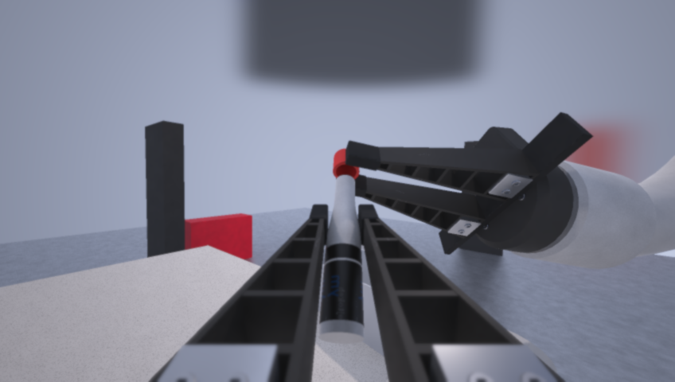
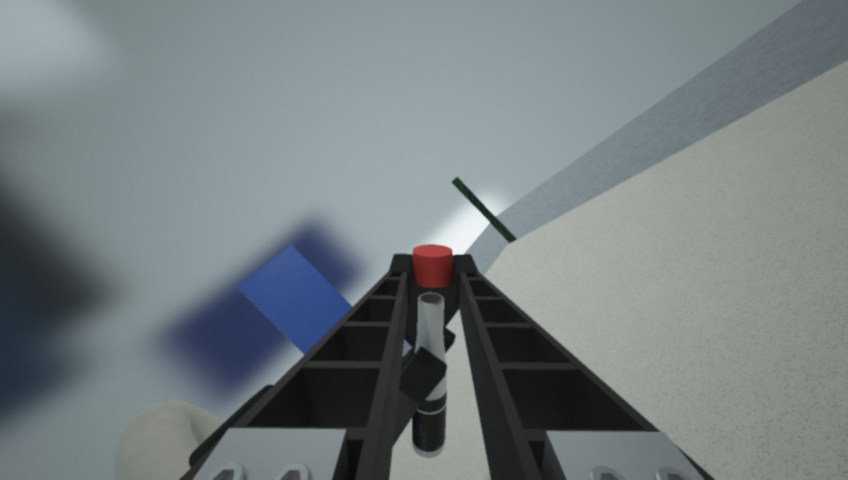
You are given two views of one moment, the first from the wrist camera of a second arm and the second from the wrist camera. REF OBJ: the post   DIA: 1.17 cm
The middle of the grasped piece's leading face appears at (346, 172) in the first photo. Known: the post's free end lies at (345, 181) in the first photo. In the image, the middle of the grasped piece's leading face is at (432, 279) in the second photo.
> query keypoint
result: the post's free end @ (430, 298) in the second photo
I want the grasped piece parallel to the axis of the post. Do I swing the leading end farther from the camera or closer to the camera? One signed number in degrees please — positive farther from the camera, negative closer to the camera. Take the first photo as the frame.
0

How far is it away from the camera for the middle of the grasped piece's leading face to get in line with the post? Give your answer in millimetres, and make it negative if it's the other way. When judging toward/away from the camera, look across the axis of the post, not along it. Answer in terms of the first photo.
-0.6

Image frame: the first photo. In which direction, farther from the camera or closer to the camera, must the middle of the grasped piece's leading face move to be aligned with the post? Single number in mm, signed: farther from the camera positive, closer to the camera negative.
-0.6

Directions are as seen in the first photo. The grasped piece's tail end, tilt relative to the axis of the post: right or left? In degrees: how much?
0 degrees
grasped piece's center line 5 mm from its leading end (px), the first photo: (346, 166)
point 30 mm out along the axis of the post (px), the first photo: (346, 151)
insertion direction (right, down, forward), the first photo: [-0.04, 0.73, -0.68]
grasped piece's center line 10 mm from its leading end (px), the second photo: (432, 257)
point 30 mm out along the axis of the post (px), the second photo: (432, 233)
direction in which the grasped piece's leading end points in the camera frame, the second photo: [0.00, 0.96, 0.28]
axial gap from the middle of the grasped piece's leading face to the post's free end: 9.4 mm
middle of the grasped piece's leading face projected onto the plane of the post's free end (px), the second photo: (432, 298)
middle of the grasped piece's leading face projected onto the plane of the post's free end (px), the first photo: (345, 182)

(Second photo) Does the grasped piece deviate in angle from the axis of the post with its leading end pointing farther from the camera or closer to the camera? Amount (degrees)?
0 degrees
